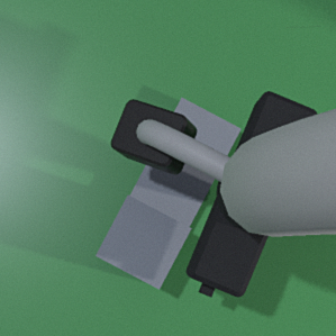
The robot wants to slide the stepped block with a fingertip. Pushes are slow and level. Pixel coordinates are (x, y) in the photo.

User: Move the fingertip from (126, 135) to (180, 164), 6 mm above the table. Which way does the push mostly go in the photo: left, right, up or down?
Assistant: right

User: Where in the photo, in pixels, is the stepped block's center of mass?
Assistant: (156, 216)

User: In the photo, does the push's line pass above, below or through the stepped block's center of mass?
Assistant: Above it

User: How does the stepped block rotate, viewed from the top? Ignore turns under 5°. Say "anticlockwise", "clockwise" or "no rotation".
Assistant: clockwise
